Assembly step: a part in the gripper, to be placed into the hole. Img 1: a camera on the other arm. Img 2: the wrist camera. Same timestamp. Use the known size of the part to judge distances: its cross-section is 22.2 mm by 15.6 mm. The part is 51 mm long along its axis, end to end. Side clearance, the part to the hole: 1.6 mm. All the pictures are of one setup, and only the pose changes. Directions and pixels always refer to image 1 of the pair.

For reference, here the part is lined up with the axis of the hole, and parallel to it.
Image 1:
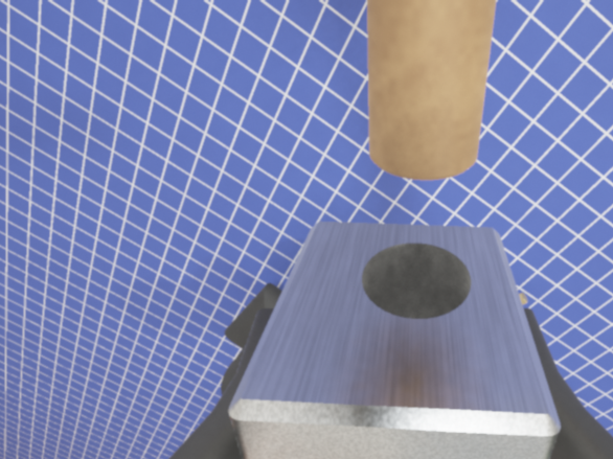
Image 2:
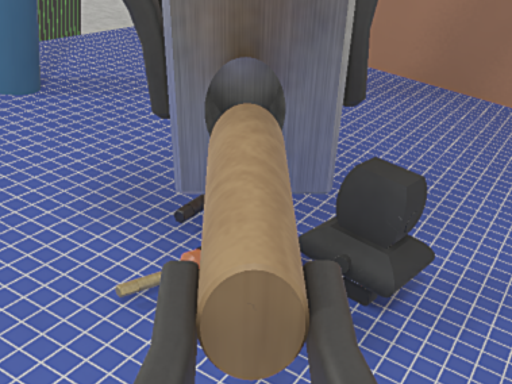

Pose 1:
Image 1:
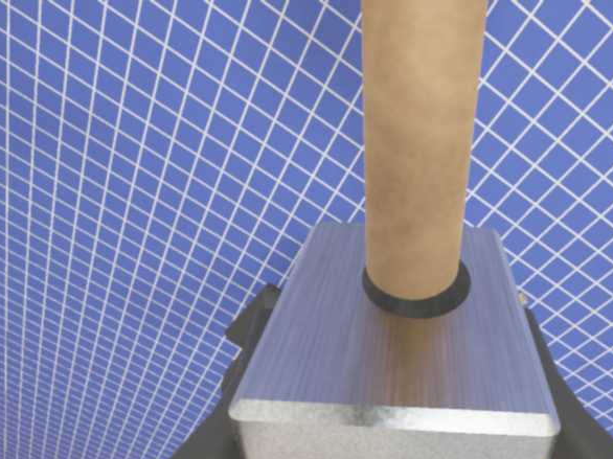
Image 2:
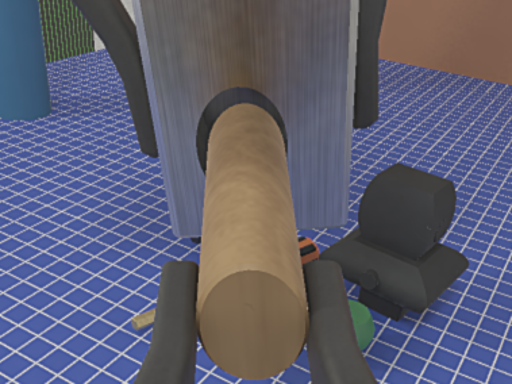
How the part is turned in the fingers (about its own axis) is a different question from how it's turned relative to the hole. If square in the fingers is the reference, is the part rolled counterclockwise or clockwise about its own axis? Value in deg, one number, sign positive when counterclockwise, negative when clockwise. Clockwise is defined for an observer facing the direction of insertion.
5
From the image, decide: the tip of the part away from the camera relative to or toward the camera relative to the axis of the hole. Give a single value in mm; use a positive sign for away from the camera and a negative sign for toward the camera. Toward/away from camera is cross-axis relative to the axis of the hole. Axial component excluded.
1.0
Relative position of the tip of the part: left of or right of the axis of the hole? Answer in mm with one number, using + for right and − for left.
-0.9
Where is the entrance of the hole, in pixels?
(416, 276)
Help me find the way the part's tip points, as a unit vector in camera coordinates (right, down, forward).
[-0.01, 0.81, 0.58]

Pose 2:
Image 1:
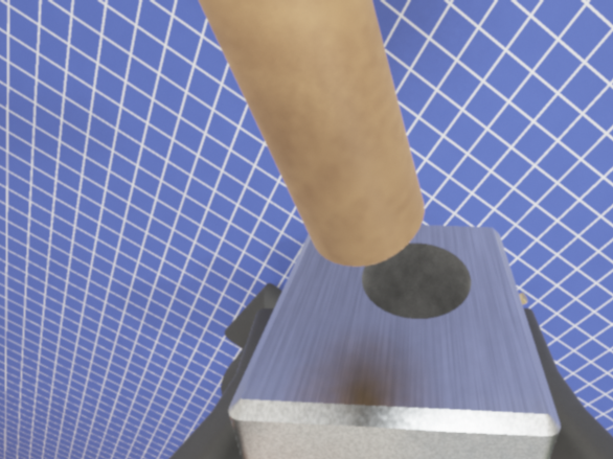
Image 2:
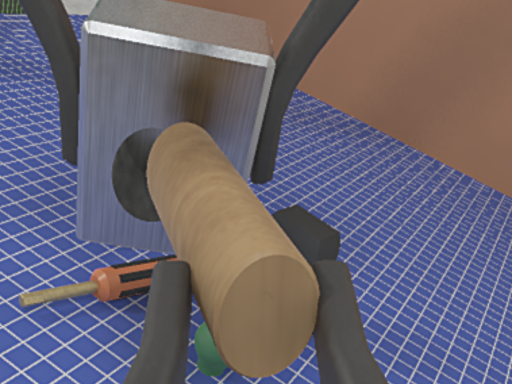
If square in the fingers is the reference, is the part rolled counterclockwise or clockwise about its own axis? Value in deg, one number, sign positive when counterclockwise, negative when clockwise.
1
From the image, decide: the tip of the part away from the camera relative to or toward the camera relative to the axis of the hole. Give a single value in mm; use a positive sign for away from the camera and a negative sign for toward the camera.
-10.7
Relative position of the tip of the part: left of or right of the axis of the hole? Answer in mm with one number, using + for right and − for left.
-7.5
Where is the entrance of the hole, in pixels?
(416, 276)
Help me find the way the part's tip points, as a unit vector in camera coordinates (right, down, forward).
[0.27, 0.70, 0.66]

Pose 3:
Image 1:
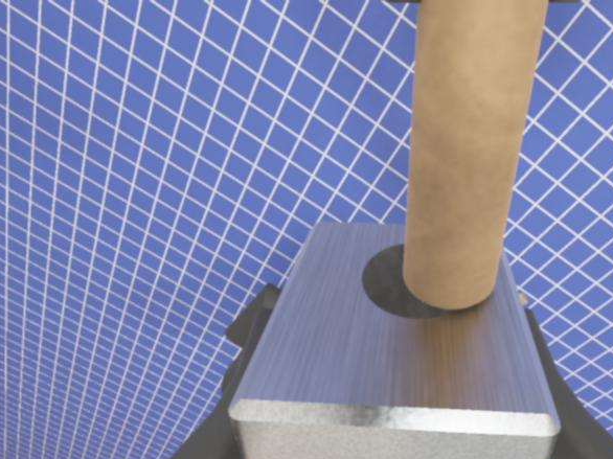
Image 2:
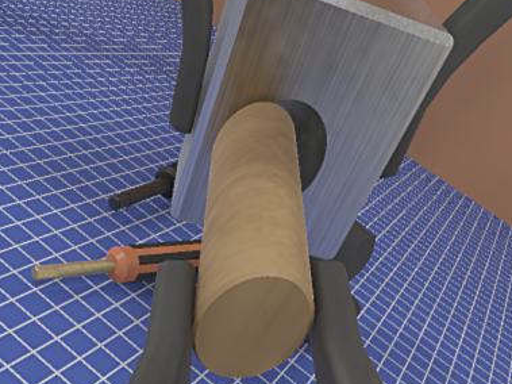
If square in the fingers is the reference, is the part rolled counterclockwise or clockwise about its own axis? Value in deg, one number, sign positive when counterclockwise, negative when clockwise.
-24
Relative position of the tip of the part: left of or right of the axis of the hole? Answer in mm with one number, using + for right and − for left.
5.5
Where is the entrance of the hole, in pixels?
(416, 276)
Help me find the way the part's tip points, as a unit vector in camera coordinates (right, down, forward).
[-0.03, 0.82, 0.57]

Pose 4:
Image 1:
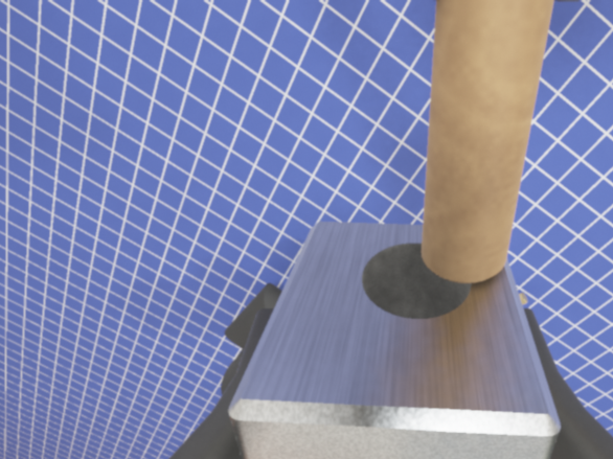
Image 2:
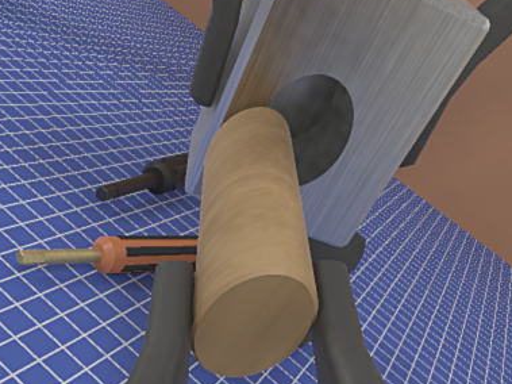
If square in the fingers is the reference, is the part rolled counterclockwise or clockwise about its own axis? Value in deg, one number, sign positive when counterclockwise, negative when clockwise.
-30
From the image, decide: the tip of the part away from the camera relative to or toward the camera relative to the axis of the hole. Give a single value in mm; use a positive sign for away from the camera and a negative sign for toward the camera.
8.7
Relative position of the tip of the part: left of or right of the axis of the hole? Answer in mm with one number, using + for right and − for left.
8.0
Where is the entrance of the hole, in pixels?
(416, 276)
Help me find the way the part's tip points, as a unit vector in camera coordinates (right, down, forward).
[-0.01, 0.81, 0.58]

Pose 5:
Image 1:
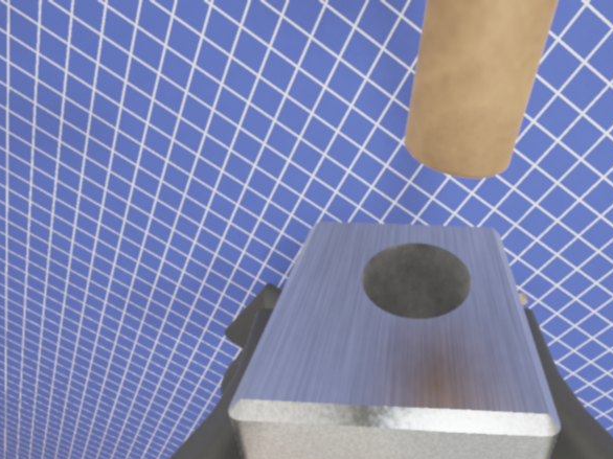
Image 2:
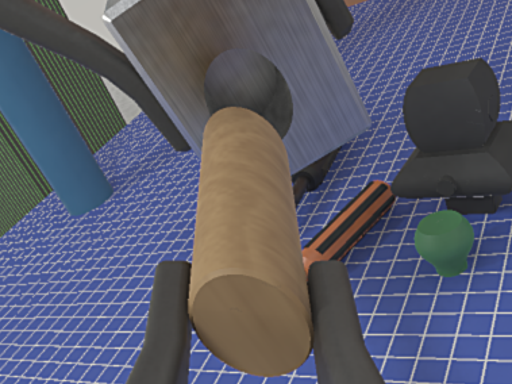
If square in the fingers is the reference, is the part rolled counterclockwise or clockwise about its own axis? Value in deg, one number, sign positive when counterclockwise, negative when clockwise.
30
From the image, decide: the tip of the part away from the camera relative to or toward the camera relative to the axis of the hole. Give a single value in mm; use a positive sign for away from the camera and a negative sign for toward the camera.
1.6
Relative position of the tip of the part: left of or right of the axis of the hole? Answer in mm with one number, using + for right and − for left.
4.8
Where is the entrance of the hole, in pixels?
(416, 276)
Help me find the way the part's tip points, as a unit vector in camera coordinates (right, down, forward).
[-0.15, 0.80, 0.59]
